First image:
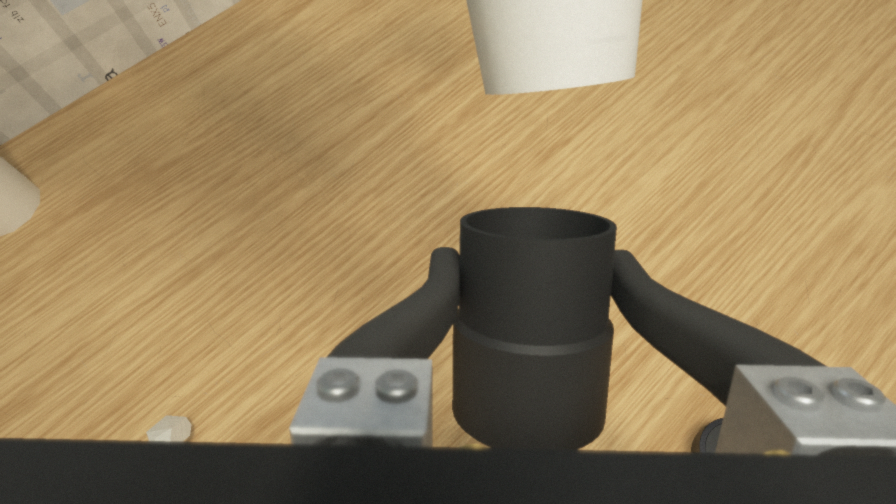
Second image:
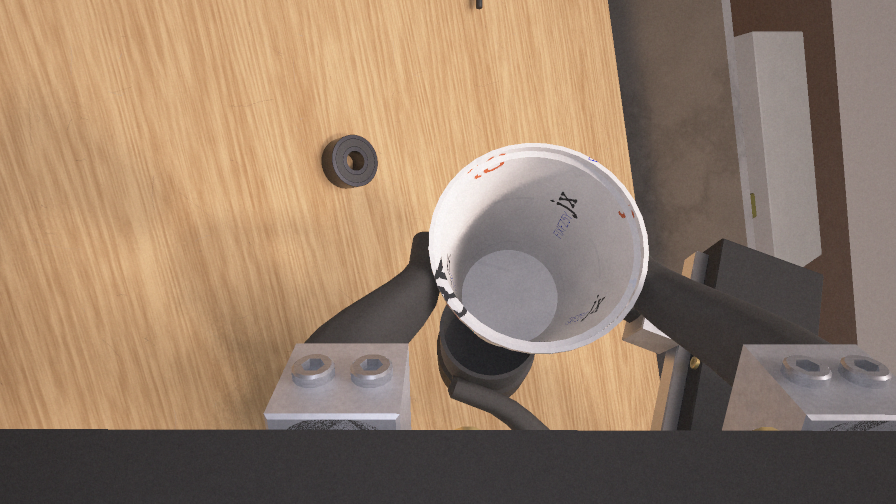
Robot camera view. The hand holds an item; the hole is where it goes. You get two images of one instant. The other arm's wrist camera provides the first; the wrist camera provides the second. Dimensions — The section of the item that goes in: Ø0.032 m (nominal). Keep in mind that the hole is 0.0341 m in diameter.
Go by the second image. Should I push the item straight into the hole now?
No. Swing the item's tail end 2.4° left and 7.2° to the far side, pivoting on its tip. Shift the item 3.3 mm left and 2.5 mm to the near side. Then slide it straight in.
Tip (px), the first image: (557, 85)
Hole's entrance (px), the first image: (536, 221)
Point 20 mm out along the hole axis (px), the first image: (541, 136)
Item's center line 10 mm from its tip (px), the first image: (555, 36)
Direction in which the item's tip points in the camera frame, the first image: [0.12, 0.94, 0.32]
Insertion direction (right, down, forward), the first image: [0.00, 0.96, 0.27]
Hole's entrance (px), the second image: (490, 328)
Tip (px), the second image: (509, 296)
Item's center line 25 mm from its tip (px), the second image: (519, 277)
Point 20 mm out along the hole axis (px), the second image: (494, 311)
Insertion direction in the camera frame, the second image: [0.00, 0.40, 0.92]
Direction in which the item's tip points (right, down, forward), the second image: [0.00, 0.28, 0.96]
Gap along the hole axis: 31.3 mm
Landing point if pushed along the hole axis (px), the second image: (500, 324)
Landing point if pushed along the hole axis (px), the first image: (549, 224)
